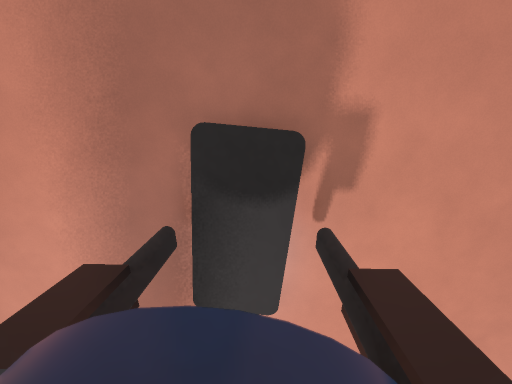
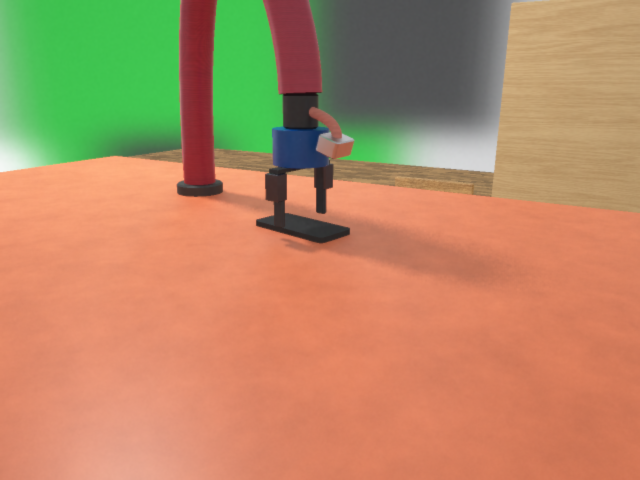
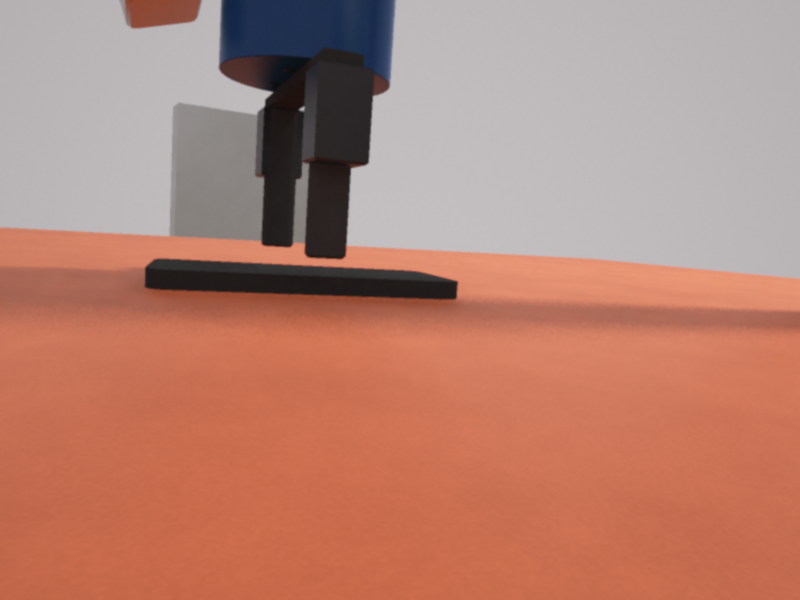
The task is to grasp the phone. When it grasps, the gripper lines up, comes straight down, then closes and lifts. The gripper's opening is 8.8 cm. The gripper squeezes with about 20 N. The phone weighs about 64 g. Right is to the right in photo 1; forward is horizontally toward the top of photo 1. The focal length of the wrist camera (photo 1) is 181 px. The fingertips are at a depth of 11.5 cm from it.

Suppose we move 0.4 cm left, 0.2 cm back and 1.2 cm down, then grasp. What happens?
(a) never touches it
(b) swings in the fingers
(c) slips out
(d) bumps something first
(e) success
e

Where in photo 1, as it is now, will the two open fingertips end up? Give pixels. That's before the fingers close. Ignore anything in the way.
(179, 230) and (304, 231)

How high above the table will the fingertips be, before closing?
0.5 cm

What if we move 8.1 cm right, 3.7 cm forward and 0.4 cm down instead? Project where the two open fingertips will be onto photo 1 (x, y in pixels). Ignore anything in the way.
(308, 180) and (463, 180)

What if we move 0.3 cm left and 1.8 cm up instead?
(157, 254) and (319, 257)

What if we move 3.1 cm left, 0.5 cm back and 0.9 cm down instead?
(140, 235) and (265, 236)

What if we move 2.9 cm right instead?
(222, 238) and (363, 239)

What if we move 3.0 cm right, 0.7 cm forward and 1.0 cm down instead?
(226, 220) and (358, 221)

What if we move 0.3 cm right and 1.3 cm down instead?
(189, 227) and (315, 229)

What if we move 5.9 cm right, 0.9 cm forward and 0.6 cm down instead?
(268, 221) and (408, 222)
